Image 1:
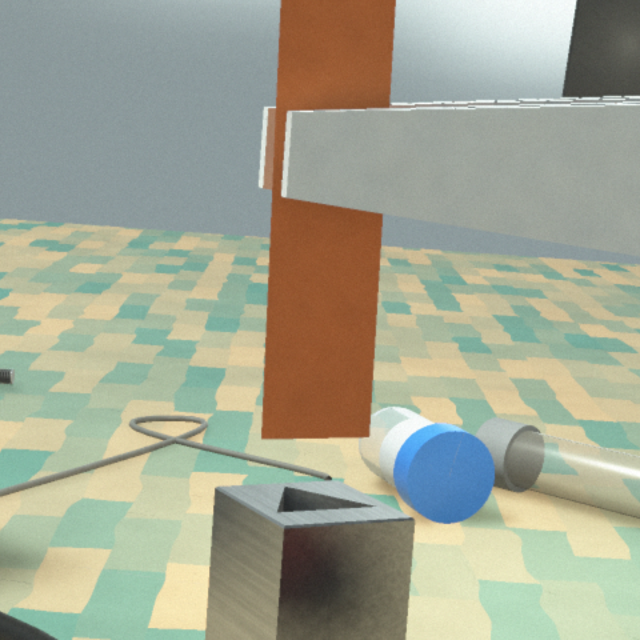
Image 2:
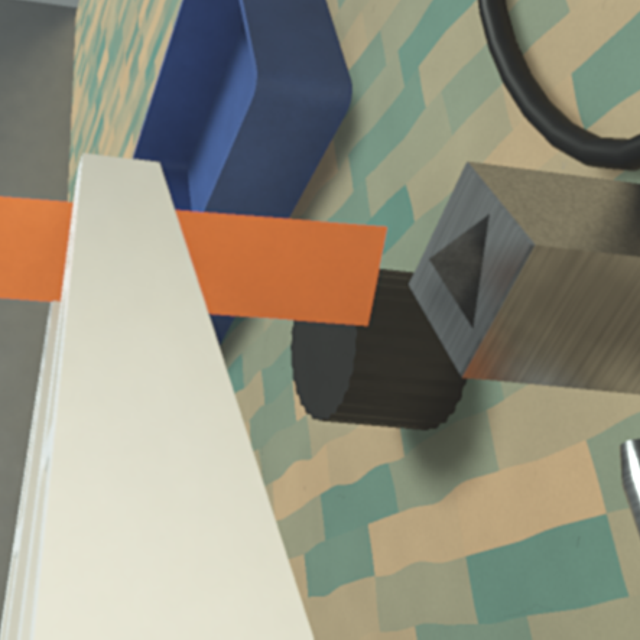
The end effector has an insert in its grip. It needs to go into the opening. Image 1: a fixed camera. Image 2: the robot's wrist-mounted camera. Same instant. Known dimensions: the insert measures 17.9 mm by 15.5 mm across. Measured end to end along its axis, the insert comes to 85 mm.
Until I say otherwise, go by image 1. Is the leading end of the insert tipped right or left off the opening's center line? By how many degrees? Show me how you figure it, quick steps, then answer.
Leading end at (309, 428)
50 mm back along its center line: (325, 125)
If it were straight, that would be at (331, 122)
The difference has a component of 6.0 px left
At about 6.31 px/mm, that's 6.0 / 6.31 = 1.0 mm
Its rear end leans asin(1.0 / 50) = 1° that way, so its leading end points right
Answer: right, 1°

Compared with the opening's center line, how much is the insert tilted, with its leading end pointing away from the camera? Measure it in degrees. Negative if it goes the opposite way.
+6

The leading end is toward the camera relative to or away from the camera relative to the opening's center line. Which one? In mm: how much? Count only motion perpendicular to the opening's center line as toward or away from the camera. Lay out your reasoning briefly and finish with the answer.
Image 1: leading end at (309, 428), opening at (313, 501)
Image 2: leading end at (367, 265), opening at (462, 267)
Let g be the gap along the axis, d the offset away from image 1's camera, and s the offset to the right in image 1
s ≈ -1.5 mm
In image 1 it looks 11.8 mm out along the axis: 0.97 g + 0.24 d = 11.8
In image 2 it looks 14.9 mm out along the axis: 0.86 g - 0.46 d - 0.24 s = 14.9
Solving: g = 13.7 mm, d = -6.1 mm
Answer: toward, 6.1 mm

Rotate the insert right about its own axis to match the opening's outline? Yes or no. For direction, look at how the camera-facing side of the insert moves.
yes
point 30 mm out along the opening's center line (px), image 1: (326, 325)
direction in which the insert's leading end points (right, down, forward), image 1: [-0.06, 0.97, 0.24]
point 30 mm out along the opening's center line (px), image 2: (291, 247)
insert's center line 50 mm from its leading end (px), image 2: (78, 243)
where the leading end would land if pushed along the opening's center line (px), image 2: (441, 273)
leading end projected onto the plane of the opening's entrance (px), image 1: (303, 509)

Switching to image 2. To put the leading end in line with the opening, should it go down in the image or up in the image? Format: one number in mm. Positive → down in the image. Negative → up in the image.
-1.5

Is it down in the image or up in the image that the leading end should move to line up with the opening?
up
